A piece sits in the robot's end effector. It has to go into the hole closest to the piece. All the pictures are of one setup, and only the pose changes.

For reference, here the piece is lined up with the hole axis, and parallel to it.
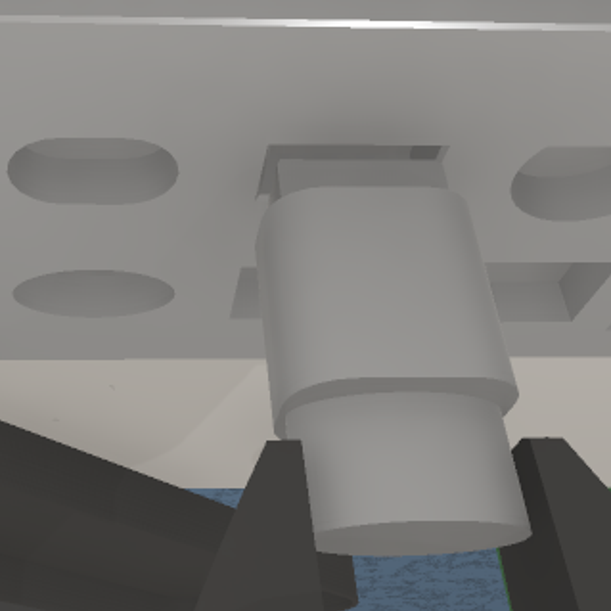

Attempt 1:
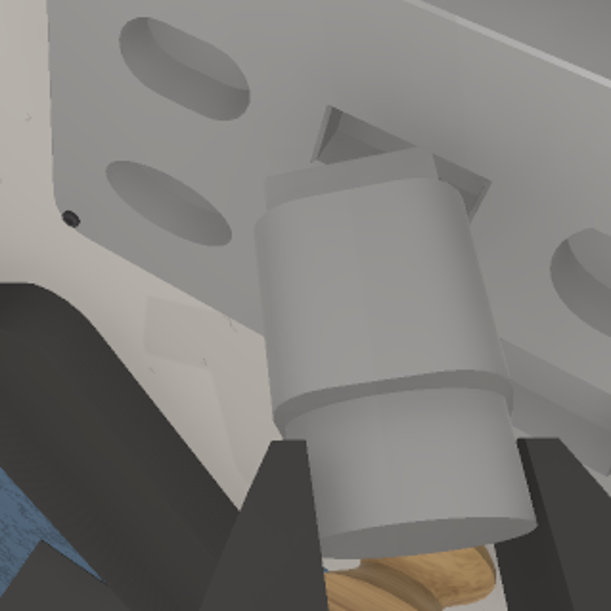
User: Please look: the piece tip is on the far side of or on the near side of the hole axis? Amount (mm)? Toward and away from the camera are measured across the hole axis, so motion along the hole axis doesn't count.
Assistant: 2 mm to the near side

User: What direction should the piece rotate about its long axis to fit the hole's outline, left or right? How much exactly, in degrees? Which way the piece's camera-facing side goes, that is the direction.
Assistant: 20° right

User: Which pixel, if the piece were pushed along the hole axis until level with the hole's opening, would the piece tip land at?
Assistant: [371, 148]

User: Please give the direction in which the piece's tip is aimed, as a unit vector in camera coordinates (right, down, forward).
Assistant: [-0.03, -0.80, 0.60]

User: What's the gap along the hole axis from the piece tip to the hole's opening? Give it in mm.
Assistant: 8 mm

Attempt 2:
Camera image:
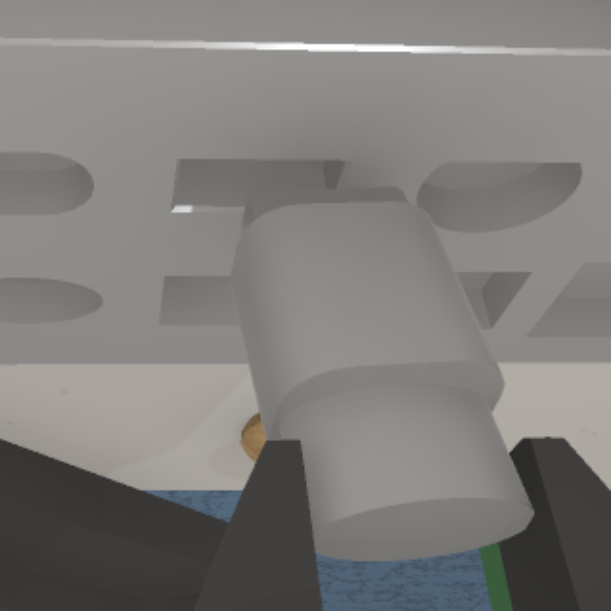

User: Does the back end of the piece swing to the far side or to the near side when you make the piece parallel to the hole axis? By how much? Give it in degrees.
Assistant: 9° to the far side

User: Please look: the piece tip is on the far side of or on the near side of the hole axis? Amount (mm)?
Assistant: 3 mm to the far side

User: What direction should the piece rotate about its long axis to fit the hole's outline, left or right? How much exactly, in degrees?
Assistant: 2° left

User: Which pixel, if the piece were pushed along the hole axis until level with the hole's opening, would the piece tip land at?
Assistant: [312, 191]

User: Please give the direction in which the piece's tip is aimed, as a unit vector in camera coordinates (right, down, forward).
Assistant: [-0.12, -0.67, 0.73]

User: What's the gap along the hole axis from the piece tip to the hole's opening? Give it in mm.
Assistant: 4 mm

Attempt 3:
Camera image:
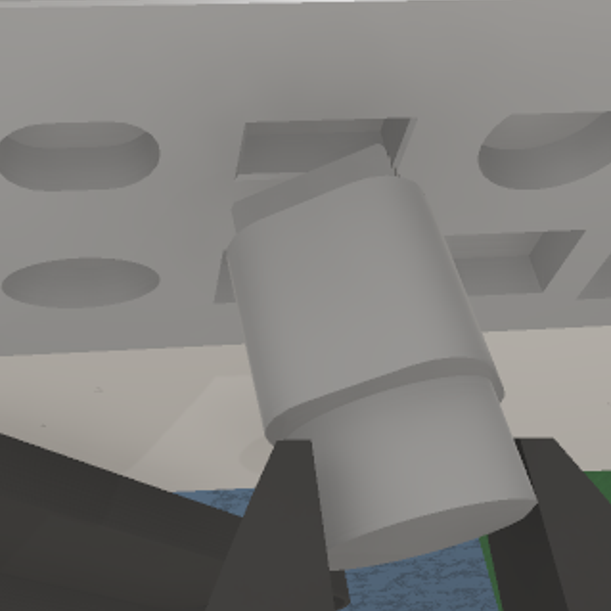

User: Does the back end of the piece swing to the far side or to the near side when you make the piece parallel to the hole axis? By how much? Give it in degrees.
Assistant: 1° to the far side

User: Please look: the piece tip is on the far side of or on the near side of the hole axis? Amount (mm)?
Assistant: 1 mm to the near side

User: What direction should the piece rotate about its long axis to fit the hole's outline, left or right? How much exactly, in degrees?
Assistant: 30° right

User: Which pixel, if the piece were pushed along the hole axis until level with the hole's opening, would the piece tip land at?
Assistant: [307, 150]

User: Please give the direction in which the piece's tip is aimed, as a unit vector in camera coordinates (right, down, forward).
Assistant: [-0.13, -0.76, 0.64]

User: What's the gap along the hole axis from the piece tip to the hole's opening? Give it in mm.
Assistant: 8 mm

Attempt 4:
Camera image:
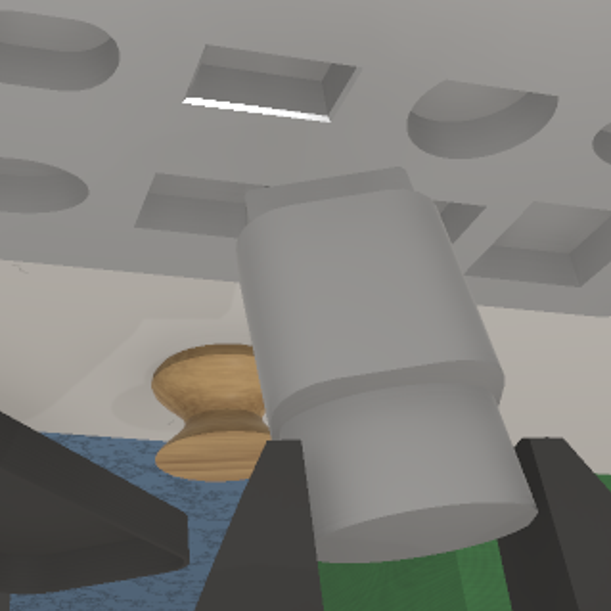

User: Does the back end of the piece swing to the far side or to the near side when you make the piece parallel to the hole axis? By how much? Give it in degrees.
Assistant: 6° to the far side

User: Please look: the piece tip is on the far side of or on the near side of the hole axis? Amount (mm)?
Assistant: 3 mm to the far side

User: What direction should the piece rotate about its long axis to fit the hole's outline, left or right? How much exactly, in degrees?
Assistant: 20° right

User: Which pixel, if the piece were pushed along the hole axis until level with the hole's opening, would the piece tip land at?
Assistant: [305, 93]

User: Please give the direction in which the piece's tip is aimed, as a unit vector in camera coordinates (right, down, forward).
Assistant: [-0.11, -0.72, 0.69]

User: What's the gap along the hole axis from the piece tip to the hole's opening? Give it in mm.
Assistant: 22 mm
